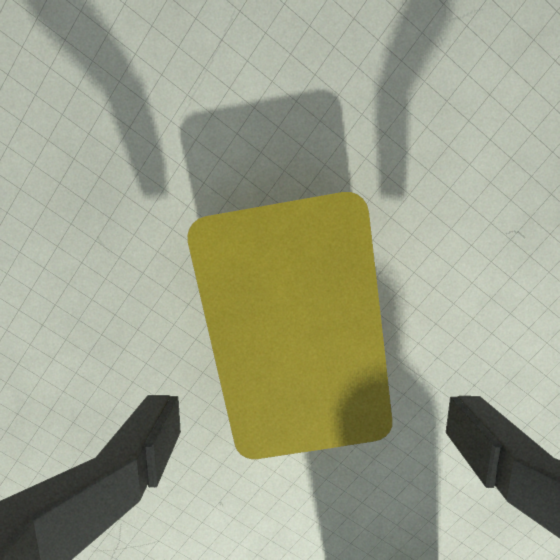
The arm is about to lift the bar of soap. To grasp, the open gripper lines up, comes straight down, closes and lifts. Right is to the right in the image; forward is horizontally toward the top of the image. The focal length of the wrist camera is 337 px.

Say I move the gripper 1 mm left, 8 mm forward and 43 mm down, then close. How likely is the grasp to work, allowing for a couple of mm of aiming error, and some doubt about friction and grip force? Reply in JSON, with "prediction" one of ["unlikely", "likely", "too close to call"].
{"prediction": "likely"}
